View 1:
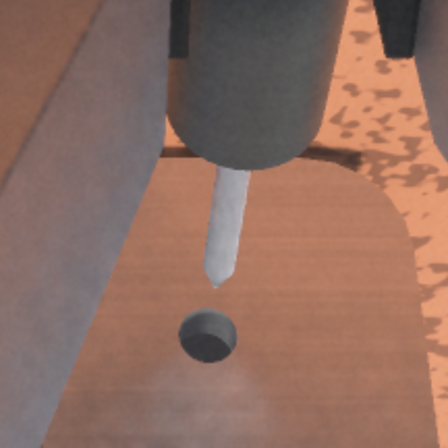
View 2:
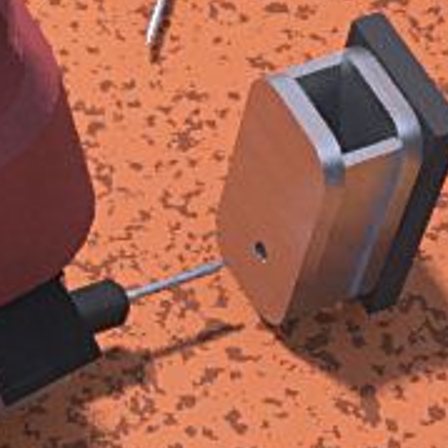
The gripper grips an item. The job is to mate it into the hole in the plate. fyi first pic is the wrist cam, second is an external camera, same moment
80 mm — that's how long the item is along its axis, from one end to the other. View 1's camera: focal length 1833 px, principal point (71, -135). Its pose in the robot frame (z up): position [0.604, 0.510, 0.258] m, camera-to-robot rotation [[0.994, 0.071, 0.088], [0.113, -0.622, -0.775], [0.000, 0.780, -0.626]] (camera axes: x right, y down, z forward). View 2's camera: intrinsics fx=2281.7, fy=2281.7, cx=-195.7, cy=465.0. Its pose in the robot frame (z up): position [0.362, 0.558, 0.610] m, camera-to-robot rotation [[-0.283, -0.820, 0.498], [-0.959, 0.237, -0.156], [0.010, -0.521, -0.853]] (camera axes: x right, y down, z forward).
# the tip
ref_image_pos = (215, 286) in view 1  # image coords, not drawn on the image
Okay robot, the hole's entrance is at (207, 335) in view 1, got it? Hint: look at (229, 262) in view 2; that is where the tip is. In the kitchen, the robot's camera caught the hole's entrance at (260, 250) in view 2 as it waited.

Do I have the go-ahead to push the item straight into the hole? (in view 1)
Yes. It's lined up and straight, so push it straight in.

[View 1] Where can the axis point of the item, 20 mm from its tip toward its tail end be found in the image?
(234, 165)

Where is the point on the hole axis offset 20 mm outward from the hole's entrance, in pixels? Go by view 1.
(223, 224)

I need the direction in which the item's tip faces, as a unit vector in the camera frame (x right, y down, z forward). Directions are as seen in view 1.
[-0.01, 0.63, 0.78]

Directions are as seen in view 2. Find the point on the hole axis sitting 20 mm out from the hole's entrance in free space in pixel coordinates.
(183, 277)

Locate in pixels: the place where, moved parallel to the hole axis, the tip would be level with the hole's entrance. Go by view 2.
(259, 251)

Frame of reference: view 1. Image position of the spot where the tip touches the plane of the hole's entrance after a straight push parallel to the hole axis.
(210, 326)

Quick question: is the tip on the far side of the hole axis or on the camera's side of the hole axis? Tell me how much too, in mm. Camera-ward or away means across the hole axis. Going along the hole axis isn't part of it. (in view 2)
0.8 mm to the far side

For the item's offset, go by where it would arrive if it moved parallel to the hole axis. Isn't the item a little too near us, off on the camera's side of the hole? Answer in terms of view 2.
No
